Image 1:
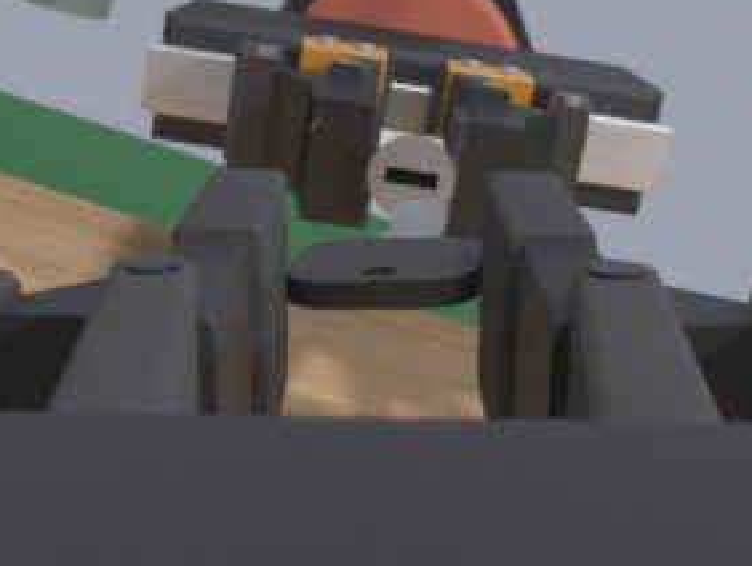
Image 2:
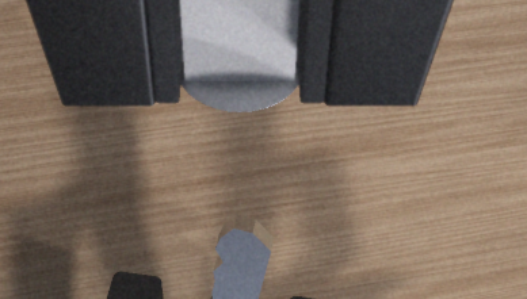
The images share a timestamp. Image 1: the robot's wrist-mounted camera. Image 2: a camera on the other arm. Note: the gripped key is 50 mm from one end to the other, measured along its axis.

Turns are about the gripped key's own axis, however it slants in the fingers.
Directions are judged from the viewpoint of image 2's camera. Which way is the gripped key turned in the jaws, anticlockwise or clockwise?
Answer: Clockwise
